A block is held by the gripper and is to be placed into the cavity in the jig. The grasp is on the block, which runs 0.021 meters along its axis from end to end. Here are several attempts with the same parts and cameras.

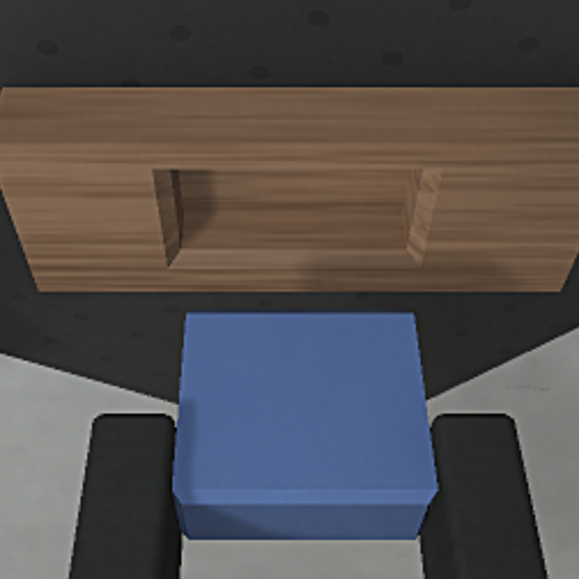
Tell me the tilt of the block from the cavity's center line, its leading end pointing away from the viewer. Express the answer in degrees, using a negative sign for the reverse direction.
0
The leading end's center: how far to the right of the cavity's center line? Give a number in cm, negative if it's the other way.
0.00

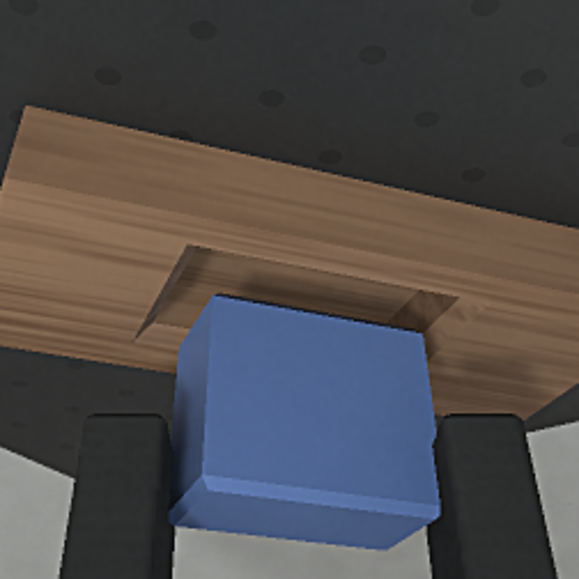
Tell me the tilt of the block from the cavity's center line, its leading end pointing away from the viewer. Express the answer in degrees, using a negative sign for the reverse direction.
0
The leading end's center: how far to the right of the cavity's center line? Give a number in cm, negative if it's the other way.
-0.09

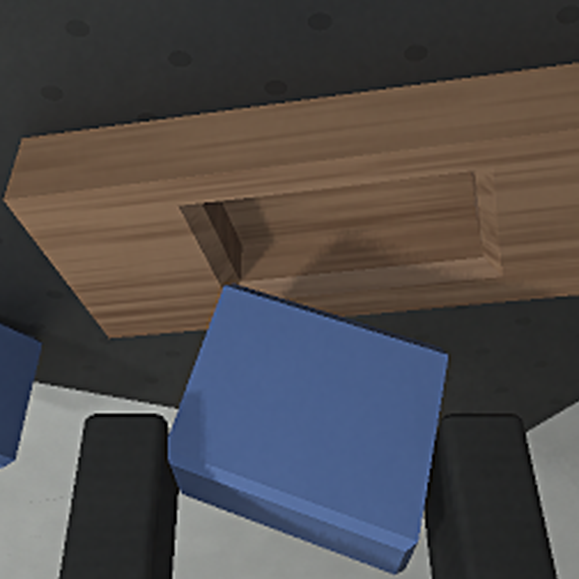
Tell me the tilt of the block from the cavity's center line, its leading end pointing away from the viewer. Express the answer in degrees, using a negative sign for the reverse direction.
-3
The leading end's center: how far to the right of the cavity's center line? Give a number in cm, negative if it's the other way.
-0.25
